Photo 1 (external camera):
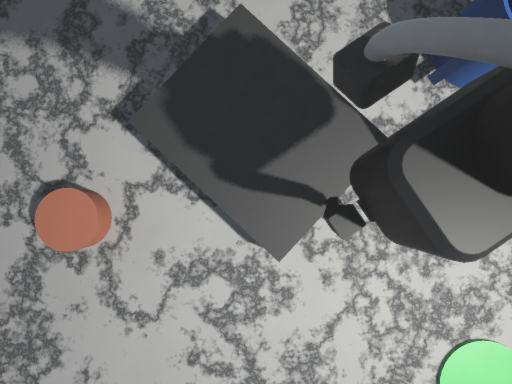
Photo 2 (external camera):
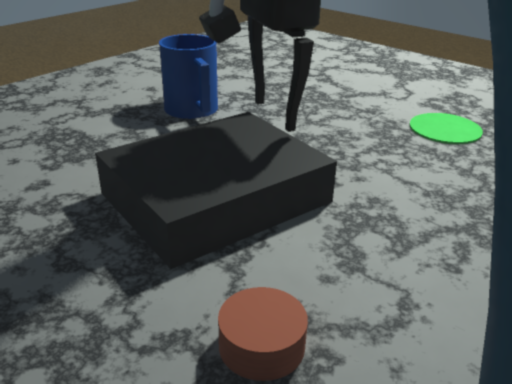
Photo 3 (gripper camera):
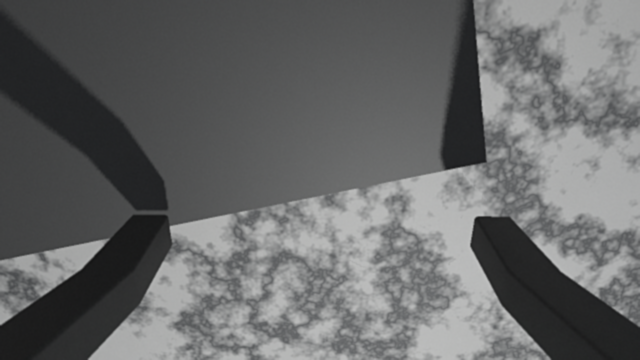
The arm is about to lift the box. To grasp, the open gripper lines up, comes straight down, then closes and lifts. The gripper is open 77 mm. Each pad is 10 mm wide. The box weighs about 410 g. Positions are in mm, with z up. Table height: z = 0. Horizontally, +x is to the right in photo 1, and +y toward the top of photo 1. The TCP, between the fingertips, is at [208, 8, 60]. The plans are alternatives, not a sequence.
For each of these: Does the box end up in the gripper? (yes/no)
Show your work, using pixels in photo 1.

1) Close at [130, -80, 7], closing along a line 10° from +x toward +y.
Open fingertips: [246, 267] and [315, 255]
Their height above the table: 7 mm
Way in: clear.
Between the pads: nothing. They close 3 mm to the side of it.
Answer: no

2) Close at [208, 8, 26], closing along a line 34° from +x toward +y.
Open fingertips: [325, 200] and [386, 159]
Their height above the table: 26 mm
Way in: a finger hits the box at [328, 197].
Answer: no
